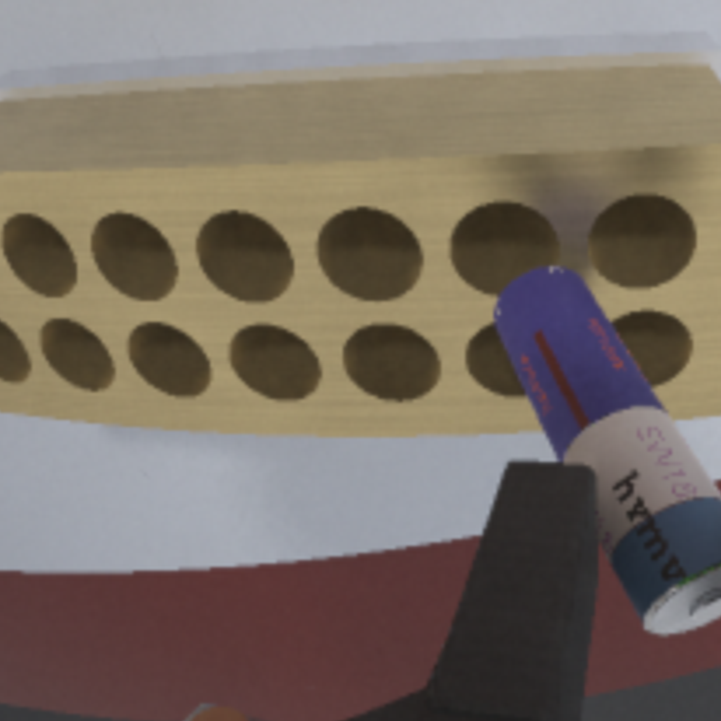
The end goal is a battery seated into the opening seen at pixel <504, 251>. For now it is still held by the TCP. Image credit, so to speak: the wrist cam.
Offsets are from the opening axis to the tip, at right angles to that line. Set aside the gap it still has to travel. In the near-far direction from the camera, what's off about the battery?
It's too far from the camera.
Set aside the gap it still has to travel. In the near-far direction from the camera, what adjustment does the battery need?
Move it nearer the camera.
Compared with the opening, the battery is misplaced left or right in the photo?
Right
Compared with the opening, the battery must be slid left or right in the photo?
Left
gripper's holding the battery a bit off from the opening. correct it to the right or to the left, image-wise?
to the left
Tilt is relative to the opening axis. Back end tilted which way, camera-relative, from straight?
Away from the camera.
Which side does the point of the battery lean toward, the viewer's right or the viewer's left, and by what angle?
The viewer's left, 17.6°
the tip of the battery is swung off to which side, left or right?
left
